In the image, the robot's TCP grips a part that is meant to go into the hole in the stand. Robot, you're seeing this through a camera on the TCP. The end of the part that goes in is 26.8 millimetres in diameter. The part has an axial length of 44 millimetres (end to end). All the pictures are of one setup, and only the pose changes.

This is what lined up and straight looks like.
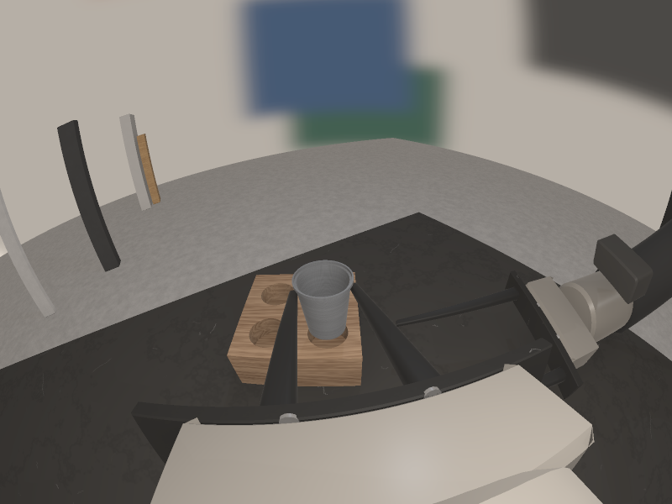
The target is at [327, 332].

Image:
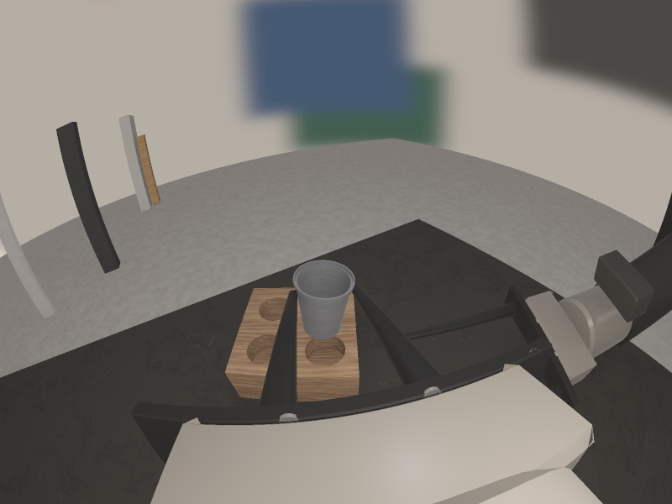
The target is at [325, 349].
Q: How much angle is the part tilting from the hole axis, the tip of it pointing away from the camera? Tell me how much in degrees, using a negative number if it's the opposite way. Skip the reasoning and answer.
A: +2
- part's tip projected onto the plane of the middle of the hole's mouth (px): [323, 339]

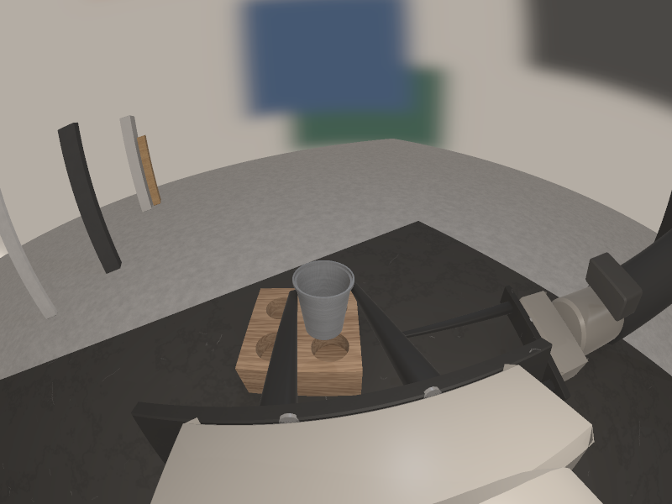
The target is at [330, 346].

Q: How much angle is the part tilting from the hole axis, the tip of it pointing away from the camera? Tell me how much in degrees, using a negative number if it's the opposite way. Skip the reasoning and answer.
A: 0
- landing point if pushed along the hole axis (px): [326, 347]

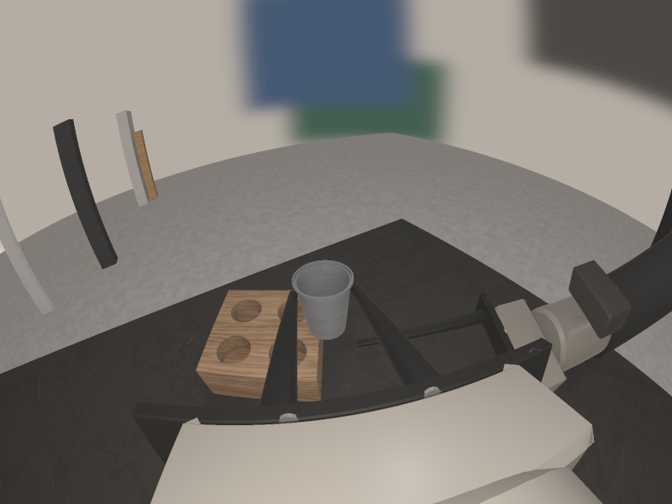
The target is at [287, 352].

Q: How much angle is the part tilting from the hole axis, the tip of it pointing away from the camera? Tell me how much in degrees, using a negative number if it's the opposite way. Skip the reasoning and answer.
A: -1
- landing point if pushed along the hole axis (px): [328, 345]

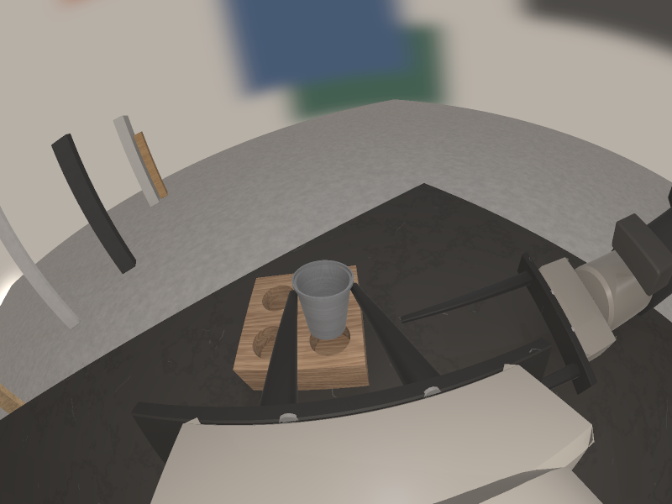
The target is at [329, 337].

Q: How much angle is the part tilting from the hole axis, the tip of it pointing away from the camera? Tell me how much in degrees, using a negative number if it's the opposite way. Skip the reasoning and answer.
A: -5
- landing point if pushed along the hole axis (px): [328, 330]

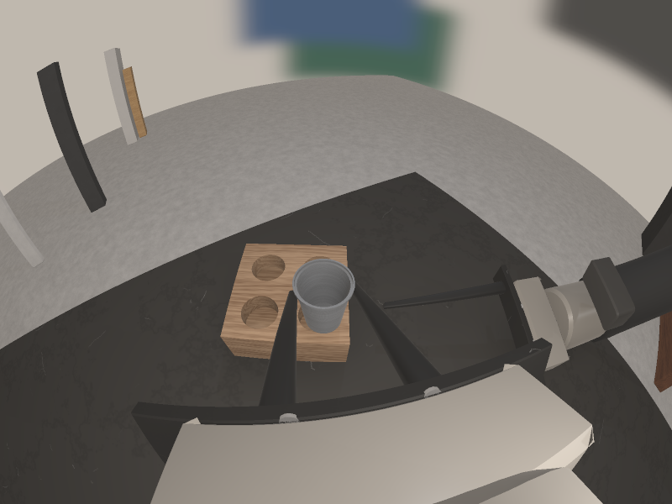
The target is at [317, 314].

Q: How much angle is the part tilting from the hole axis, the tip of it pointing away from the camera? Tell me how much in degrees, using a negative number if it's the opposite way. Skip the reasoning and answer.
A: 0
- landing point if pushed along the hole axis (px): [323, 319]

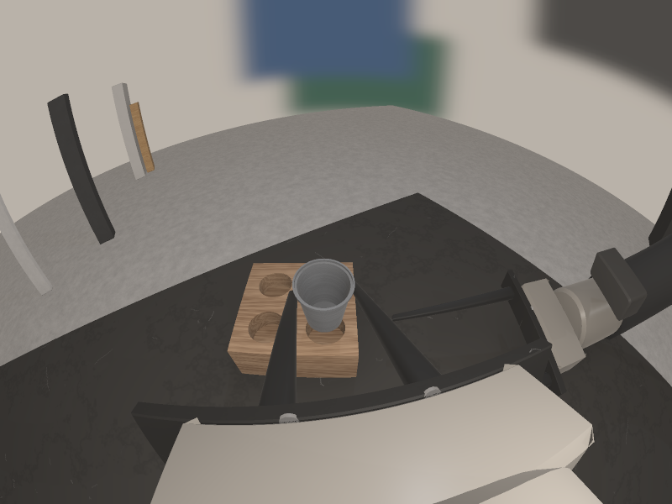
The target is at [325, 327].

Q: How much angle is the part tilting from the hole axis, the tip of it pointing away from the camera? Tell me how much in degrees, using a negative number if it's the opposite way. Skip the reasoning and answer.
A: +9
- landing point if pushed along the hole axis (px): [324, 322]

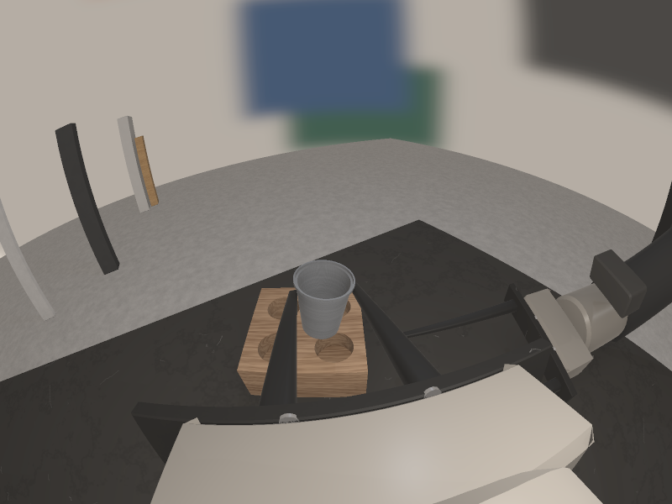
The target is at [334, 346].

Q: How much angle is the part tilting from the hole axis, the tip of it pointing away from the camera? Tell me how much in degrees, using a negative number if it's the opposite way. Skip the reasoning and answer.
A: +3
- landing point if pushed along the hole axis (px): [322, 343]
